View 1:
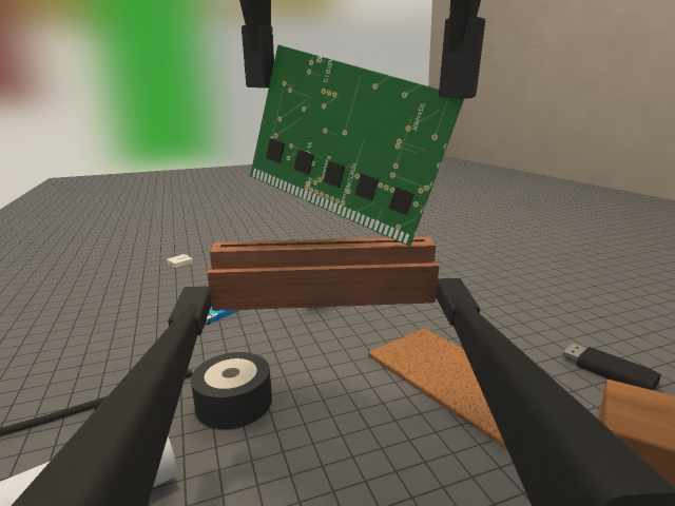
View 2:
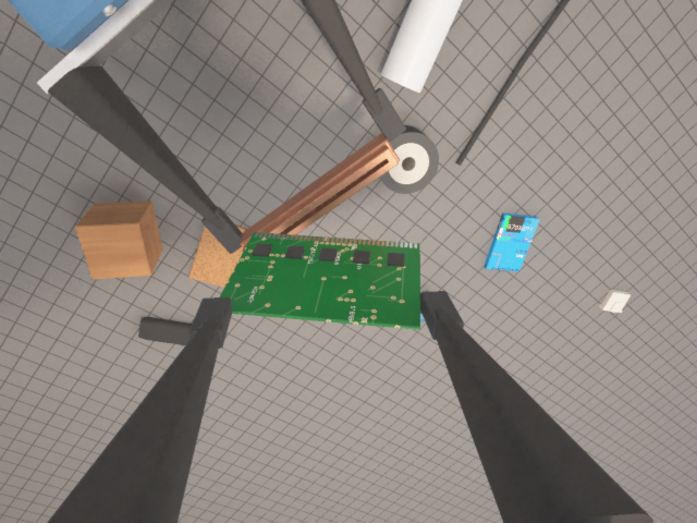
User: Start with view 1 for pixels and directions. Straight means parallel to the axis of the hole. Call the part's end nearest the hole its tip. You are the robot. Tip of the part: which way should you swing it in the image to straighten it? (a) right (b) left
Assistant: a
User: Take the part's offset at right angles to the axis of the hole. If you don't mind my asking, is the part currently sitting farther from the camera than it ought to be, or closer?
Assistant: farther
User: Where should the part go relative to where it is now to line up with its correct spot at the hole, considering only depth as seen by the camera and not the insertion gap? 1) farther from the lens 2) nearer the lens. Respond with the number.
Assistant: 2
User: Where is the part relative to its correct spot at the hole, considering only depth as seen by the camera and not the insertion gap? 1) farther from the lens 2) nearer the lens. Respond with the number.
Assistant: 1
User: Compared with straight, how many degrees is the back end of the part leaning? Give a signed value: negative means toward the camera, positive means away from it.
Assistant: +2.8°
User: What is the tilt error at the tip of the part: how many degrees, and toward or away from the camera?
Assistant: 2.8° toward the camera
